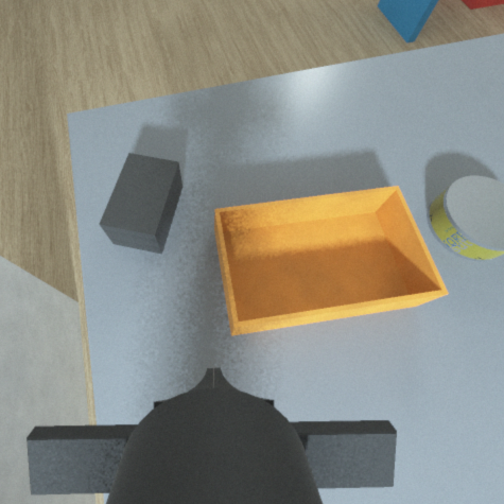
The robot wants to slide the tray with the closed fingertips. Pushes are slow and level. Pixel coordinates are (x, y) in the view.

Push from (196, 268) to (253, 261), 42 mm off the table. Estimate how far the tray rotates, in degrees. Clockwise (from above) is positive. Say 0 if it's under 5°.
0
